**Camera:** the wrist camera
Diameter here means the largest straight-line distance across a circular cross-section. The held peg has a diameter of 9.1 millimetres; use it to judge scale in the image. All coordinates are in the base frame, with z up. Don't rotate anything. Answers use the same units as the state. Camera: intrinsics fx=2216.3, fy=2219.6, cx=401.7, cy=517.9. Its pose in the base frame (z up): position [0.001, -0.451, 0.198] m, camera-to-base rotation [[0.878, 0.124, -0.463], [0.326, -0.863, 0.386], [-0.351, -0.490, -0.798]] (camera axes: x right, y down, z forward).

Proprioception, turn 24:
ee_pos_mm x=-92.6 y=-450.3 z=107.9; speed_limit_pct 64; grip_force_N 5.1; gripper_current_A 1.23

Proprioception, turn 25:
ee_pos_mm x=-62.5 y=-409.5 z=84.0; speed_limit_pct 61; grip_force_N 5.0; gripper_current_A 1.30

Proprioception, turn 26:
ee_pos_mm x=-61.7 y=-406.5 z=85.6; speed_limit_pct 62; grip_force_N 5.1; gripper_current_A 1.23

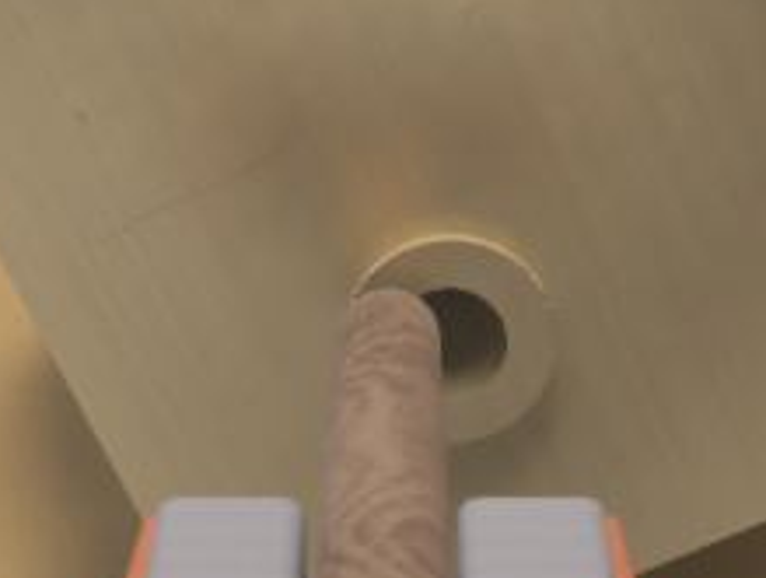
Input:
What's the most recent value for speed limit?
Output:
62%

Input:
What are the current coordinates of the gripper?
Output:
x=-61.7 y=-406.5 z=85.6

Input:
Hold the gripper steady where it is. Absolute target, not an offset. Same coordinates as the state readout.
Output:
x=-61.7 y=-406.5 z=85.6

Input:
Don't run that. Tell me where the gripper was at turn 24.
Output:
x=-92.6 y=-450.3 z=107.9
